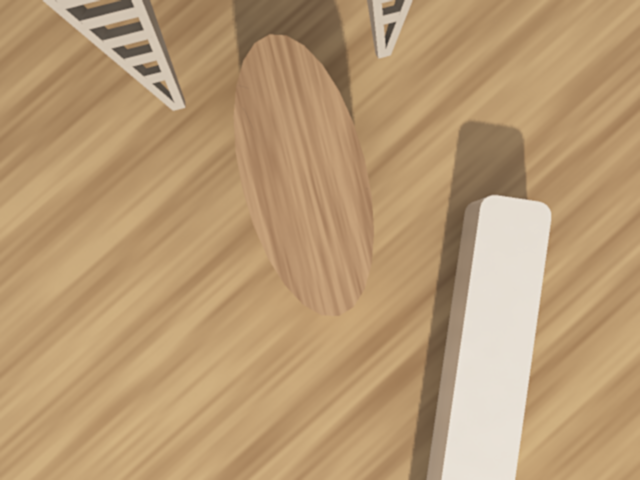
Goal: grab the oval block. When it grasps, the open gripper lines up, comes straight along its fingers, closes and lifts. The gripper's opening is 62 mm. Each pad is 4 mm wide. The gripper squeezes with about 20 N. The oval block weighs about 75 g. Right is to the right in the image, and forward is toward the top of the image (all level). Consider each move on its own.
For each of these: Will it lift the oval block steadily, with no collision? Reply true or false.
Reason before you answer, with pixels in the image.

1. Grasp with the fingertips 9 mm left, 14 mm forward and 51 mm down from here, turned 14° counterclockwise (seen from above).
Open fingertips: (200, 122) and (334, 50)
Their height above the table: -2 mm
Way in: a finger hits the table at (191, 108).
Answer: false

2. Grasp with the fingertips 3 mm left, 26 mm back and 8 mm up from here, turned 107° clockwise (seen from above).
Open fingertips: (264, 261) and (275, 54)
Their height above the table: 57 mm
Way in: clear.
Between the pads: nothing. They close 18 mm to the side of it.
Answer: false

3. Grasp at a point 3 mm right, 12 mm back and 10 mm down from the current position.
Open fingertips: (201, 148) and (383, 102)
Their height above the table: 38 mm
Way in: clear.
The fingers overlap it by 7 mm from their tips.
Width at the pads: 37 mm
Once gripped, the pads press on it about 10° from head-on.
Weight: about 75 g
Center of mass: (305, 182)
The pads can hold that.
Answer: true

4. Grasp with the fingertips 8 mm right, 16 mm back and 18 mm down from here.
Open fingertips: (220, 165) and (394, 119)
Their height above the table: 31 mm
Way in: clear.
The fingers overlap it by 19 mm from their tips.
Width at the pads: 39 mm
Once gripped, the pads press on it head-on.
Weight: about 75 g
Center of mass: (305, 182)
The pads can hold that.
Answer: true

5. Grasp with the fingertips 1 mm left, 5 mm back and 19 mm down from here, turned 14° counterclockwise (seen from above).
Open fingertips: (203, 153) and (360, 69)
Their height above the table: 30 mm
Way in: clear.
The fingers overlap it by 20 mm from their tips.
Width at the pads: 35 mm
Once gripped, the pads press on it about 15° from head-on.
Weight: about 75 g
Center of mass: (305, 182)
The pads can hold that.
Answer: true
